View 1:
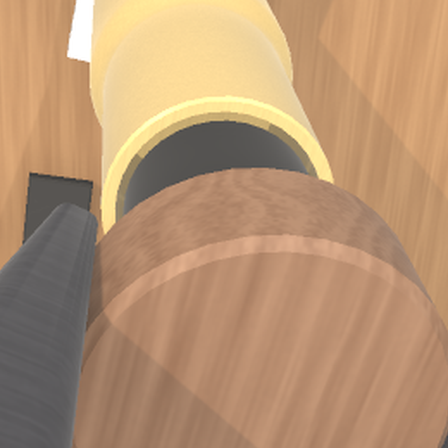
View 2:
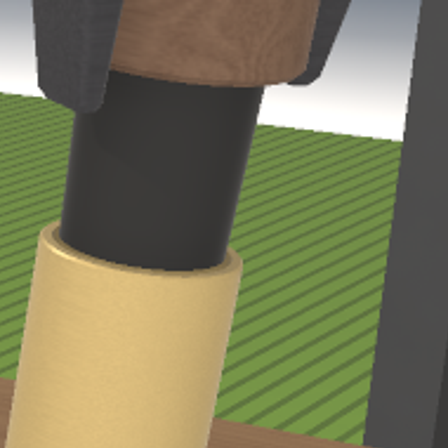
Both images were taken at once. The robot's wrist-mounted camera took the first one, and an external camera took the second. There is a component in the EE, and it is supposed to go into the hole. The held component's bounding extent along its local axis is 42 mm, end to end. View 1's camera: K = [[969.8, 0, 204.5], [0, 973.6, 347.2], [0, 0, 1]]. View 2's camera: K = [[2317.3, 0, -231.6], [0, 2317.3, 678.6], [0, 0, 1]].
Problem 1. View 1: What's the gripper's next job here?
It's lined up and straight, so guide it straight in.
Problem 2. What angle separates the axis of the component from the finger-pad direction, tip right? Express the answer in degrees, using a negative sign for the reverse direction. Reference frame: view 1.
-3.0
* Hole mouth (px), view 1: (219, 212)
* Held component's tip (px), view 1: (219, 213)
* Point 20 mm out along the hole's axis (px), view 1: (236, 293)
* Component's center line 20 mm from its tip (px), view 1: (236, 293)
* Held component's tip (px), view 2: (141, 244)
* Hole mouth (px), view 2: (141, 246)
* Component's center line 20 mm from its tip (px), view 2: (166, 106)
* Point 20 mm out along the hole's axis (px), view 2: (166, 107)
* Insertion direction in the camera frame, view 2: [-0.10, 0.89, 0.45]
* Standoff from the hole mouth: 0 mm
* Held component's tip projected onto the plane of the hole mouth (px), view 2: (141, 246)
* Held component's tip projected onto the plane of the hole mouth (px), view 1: (219, 212)
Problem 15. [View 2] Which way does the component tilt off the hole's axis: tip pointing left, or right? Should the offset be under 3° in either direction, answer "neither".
neither
